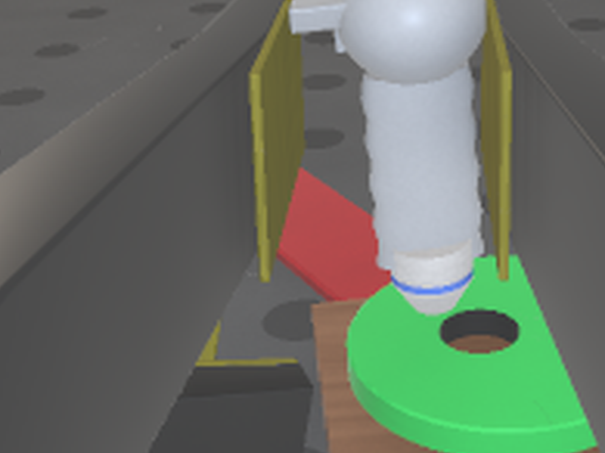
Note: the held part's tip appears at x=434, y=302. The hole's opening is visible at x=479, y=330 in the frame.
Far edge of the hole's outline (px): x=478, y=309
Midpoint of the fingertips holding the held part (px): x=391, y=67
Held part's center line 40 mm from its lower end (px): x=413, y=39
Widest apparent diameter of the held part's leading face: 43 px
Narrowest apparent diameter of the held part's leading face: 24 px
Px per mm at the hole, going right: 6.8
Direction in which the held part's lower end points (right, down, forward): [0.07, 0.94, 0.33]
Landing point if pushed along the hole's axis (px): x=436, y=341
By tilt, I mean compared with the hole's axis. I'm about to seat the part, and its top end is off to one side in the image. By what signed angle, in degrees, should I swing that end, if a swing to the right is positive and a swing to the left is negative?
2°
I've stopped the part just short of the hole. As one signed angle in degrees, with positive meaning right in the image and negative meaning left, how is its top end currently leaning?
-2°
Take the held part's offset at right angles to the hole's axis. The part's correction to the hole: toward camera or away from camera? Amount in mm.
Away from camera, 2.6 mm.
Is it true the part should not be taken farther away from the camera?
No
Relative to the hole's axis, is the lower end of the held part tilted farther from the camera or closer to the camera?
Farther
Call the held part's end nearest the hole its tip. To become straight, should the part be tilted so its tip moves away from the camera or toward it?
It should be tilted so its tip moves toward the camera.
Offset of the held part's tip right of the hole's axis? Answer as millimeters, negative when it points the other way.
-6.4
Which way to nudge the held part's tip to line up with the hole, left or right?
Right
